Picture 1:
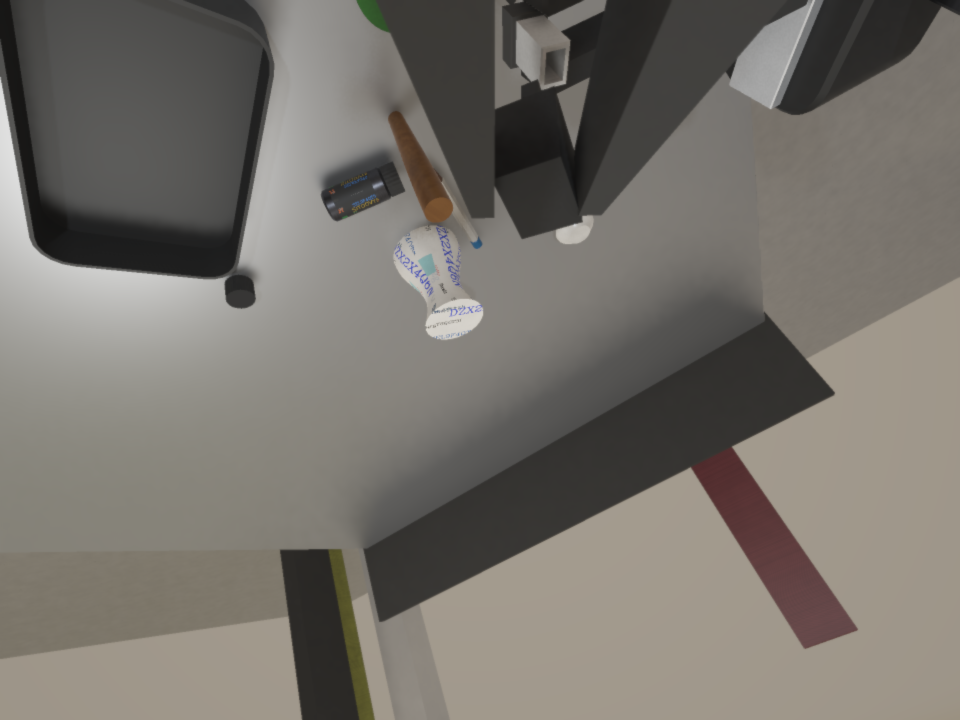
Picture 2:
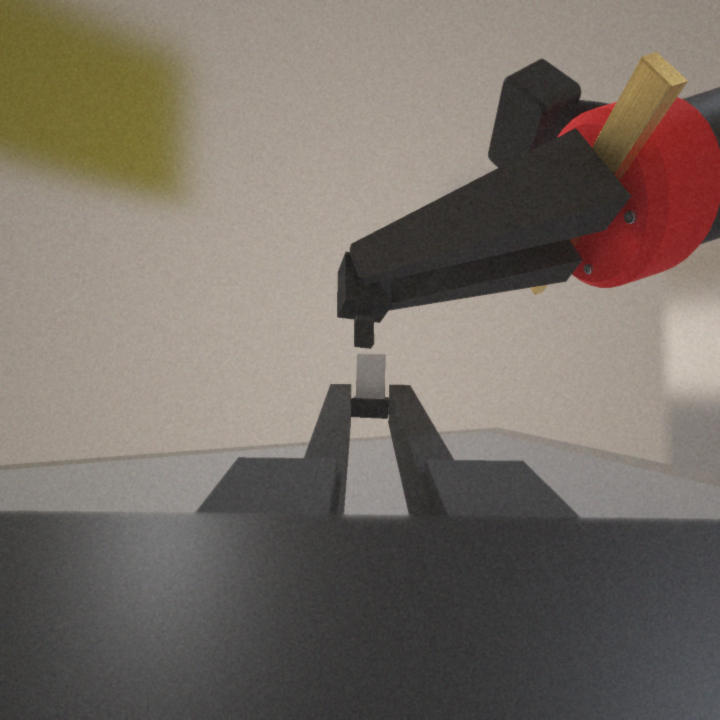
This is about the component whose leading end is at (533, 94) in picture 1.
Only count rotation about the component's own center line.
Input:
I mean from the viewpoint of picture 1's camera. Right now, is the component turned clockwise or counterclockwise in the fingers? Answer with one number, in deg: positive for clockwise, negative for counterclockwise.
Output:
-22
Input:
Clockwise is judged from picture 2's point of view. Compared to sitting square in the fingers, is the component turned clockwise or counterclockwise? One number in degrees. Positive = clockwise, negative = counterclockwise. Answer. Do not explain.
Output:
22
